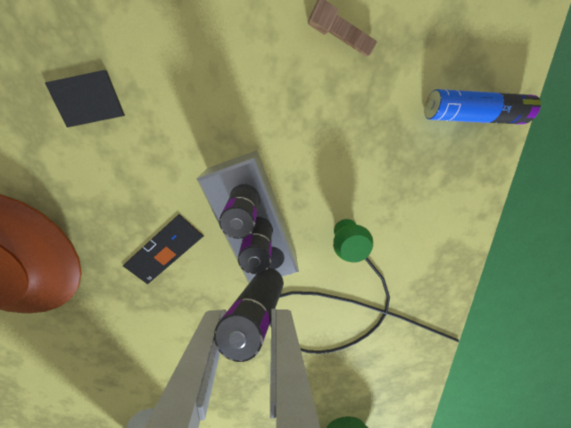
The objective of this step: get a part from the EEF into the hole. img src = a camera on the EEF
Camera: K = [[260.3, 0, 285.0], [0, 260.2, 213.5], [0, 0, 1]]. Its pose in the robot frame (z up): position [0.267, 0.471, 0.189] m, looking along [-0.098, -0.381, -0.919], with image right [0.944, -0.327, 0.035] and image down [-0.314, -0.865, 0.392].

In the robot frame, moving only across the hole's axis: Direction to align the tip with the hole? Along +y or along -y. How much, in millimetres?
1.2 mm -y

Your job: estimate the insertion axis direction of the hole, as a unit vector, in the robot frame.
[0.00, 0.00, -1.00]

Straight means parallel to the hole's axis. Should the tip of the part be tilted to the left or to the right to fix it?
The tip should be tilted to the left.

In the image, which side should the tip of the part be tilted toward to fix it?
Left

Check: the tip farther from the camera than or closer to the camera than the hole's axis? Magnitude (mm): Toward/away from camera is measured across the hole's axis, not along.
1.0 mm closer

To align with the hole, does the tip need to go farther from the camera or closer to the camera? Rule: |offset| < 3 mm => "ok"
ok

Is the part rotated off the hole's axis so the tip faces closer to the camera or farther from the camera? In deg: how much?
19.8° farther

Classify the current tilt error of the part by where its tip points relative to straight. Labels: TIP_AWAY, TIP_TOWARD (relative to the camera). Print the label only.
TIP_AWAY
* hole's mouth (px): (270, 258)
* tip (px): (268, 282)
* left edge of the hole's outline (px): (257, 257)
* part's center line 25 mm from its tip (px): (260, 297)
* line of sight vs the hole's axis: 32.7°
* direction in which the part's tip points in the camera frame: [0.11, -0.05, 0.99]
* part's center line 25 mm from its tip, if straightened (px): (267, 312)
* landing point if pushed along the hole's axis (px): (269, 257)
